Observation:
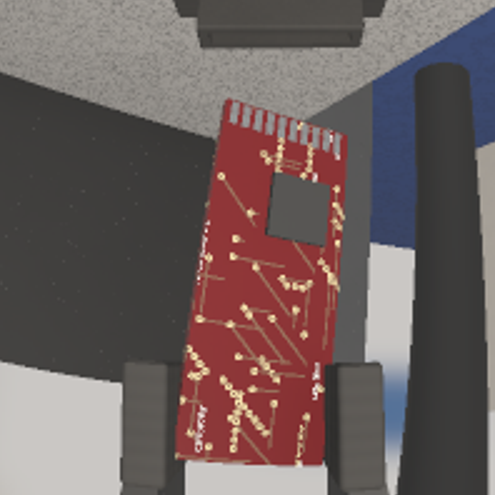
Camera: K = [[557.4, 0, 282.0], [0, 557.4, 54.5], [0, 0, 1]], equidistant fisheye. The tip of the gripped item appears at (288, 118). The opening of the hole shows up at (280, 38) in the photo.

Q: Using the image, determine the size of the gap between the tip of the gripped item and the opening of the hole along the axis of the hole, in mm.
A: 11.4 mm
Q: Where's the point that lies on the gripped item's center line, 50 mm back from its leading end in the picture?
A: (250, 445)
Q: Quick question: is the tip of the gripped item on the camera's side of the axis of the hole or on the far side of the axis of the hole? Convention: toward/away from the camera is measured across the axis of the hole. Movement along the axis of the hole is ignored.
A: Far side
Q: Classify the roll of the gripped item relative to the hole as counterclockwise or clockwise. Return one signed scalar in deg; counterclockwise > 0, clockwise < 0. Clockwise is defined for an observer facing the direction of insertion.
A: -26
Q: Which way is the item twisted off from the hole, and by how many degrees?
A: Clockwise, 26°
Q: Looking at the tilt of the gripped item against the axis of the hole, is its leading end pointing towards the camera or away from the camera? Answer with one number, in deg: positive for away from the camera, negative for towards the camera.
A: 2
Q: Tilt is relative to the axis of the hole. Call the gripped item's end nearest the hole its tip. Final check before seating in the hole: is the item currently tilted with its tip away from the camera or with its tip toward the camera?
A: It is tilted with its tip 2° away from the camera.
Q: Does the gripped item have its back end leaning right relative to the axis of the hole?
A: No
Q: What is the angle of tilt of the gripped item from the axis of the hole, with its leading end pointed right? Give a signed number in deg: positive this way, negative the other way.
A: 6
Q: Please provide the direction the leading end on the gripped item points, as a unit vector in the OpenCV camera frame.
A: [0.10, -0.83, 0.54]
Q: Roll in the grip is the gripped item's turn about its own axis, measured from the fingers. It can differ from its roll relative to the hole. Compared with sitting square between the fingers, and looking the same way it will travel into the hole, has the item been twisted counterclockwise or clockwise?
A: clockwise
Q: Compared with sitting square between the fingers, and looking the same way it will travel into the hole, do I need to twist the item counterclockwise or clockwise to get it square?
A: counterclockwise
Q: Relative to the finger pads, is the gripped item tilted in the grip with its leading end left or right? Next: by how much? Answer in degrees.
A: Right, 6 degrees
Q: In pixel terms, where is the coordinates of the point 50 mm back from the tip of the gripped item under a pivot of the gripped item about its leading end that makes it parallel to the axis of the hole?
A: (291, 446)
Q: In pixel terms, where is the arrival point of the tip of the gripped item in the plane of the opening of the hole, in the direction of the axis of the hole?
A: (287, 57)
